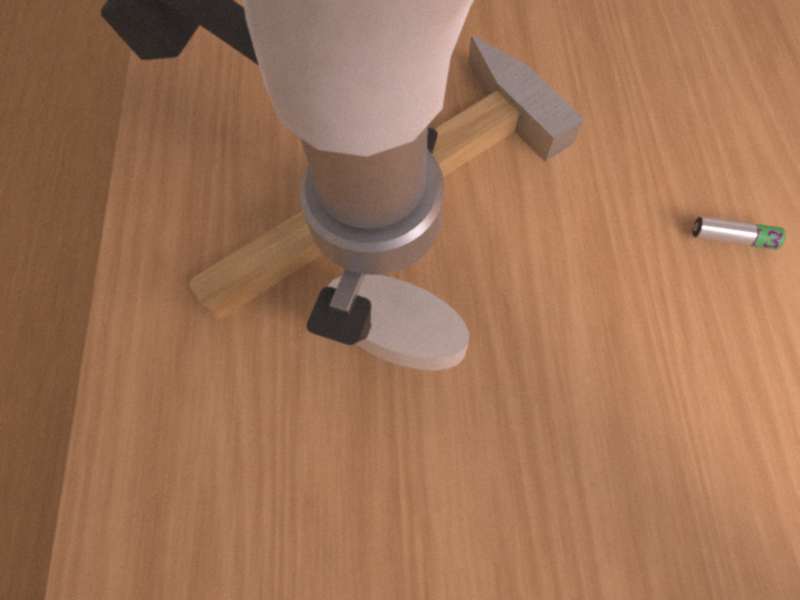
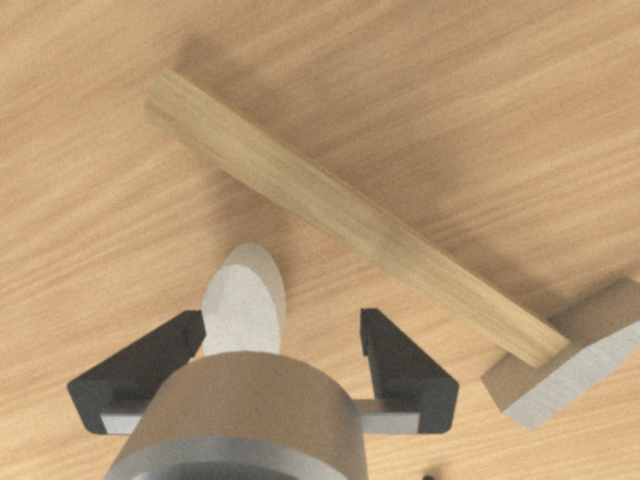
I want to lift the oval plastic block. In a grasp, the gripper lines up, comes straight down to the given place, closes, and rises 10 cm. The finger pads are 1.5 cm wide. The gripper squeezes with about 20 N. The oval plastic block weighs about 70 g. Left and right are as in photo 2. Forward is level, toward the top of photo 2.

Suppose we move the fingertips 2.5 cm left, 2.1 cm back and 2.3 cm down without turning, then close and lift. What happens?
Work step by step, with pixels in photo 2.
Open fingertips: [183, 327] and [311, 326]
Their height above the table: 1.2 cm
Way in: clear.
The fingers overlap it by 1.5 cm from their tips.
Width at the pads: 4.1 cm
Once gripped, the pads press on it head-on.
Weight: about 70 g
Center of mass: [246, 322], 0.4 cm horizontally from the middle of where it's gripped
The pads can hold that.
Answer: It's held firmly, and lifts cleanly.
